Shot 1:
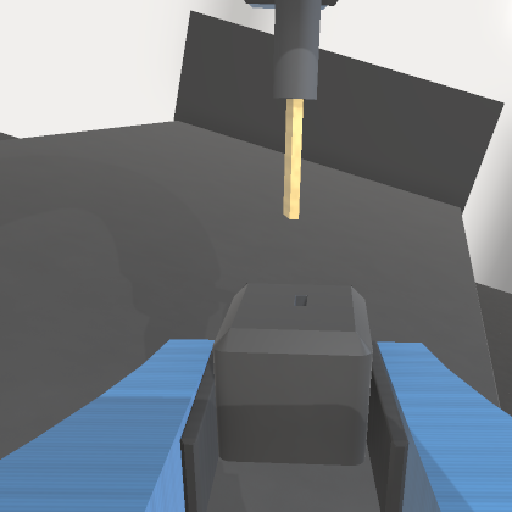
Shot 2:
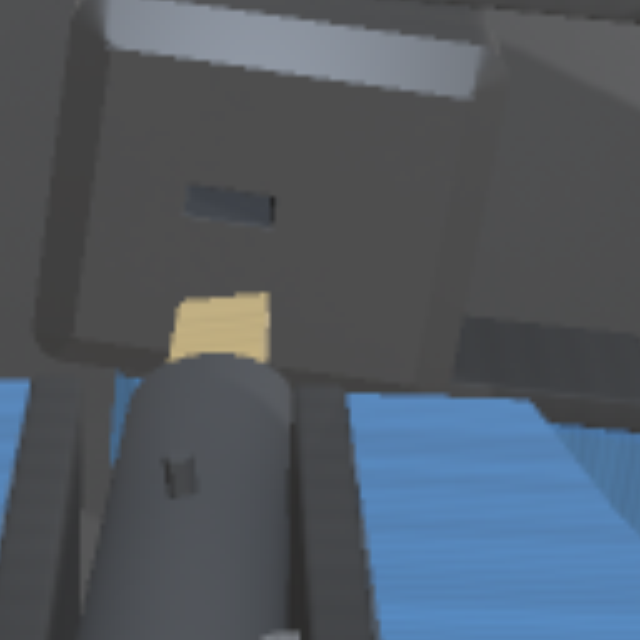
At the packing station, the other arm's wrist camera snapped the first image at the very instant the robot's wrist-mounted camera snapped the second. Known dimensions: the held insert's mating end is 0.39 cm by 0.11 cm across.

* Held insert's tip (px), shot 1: [290, 216]
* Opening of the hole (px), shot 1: [300, 300]
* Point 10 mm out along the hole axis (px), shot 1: [301, 224]
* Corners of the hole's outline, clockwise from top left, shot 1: [296, 294], [306, 295], [305, 305], [294, 305]
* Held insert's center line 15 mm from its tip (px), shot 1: [295, 84]
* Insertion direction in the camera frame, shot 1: [-0.02, 0.90, 0.43]
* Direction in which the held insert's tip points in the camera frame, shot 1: [-0.04, 0.92, 0.39]
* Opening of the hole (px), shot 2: [229, 206]
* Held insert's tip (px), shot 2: [224, 308]
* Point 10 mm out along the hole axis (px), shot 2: [230, 272]
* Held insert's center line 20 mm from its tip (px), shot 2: [203, 472]
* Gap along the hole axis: 10.9 mm
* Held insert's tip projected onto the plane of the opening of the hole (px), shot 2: [224, 233]
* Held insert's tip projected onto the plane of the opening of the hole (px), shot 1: [290, 299]

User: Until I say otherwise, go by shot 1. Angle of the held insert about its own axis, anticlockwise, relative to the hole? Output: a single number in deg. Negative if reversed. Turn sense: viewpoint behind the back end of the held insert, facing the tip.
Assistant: +15

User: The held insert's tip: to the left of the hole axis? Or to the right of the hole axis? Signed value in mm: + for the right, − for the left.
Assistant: -1.4

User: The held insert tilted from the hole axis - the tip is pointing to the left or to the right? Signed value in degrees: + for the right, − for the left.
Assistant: -2

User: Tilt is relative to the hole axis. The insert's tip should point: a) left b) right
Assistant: b

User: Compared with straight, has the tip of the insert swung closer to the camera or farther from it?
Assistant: closer

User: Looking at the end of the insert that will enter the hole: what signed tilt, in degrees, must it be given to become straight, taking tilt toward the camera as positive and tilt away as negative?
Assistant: -2°

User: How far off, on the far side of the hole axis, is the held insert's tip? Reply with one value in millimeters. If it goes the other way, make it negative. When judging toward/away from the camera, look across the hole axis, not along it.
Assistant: +0.1

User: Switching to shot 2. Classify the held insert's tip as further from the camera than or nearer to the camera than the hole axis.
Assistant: Further
